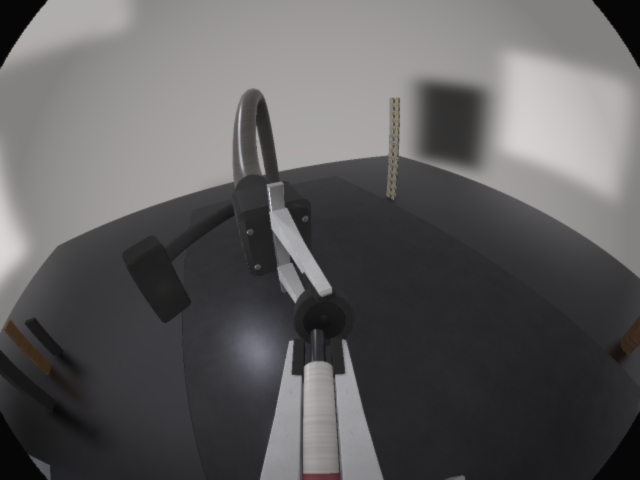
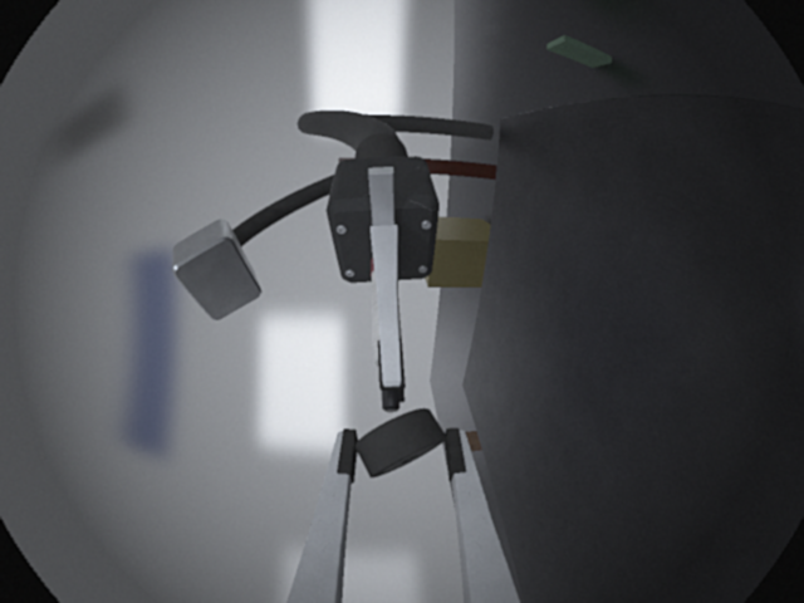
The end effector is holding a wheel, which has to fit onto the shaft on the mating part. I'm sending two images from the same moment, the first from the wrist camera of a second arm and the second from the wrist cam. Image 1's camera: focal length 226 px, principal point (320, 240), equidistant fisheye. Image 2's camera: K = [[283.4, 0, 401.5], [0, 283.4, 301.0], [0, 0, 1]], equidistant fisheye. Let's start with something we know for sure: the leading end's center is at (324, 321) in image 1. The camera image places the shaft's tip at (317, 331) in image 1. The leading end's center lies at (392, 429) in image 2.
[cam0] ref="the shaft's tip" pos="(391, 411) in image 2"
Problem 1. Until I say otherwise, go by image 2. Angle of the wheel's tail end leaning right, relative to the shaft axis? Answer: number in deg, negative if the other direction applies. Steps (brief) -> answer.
Leading end at (392, 429)
10 mm back along its center line: (404, 450)
If it were straight, that would be at (394, 453)
The difference has a component of 10.7 px right
At about 2.63 px/mm, that's 10.7 / 2.63 = 4.1 mm
Its tail end leans asin(4.1 / 10) = 24° that way, so its leading end points left
=> 24
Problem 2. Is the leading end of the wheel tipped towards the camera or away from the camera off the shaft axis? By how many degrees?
3° away
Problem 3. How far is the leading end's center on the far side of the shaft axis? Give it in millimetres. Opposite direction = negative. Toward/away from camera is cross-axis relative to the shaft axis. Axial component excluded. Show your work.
Image 2: leading end at (392, 429), shaft at (391, 411)
Image 1: leading end at (324, 321), shaft at (317, 331)
Let g be the gap along the axis, d the offset away from image 2's camera, and s the offset to the right in image 2
s ≈ 0.1 mm
In image 2 it looks 7.3 mm out along the axis: 0.97 g + 0.25 d = 7.3
In image 1 it looks 3.8 mm across the axis (right is positive): 1.0 d + 0.02 s = 3.8
Solving: g = 6.5 mm, d = 3.8 mm
=> 3.8
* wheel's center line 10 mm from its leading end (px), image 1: (323, 313)
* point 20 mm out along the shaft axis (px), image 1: (316, 303)
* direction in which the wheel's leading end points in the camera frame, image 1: [0.06, 0.12, -0.99]
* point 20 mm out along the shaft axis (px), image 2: (394, 461)
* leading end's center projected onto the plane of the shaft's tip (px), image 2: (391, 413)
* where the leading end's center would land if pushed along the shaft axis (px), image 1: (325, 331)
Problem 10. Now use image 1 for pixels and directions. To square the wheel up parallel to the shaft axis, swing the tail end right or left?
right
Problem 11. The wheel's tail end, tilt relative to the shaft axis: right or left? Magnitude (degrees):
3° left
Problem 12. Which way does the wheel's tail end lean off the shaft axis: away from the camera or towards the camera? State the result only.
away
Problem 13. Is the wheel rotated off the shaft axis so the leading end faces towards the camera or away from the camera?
towards
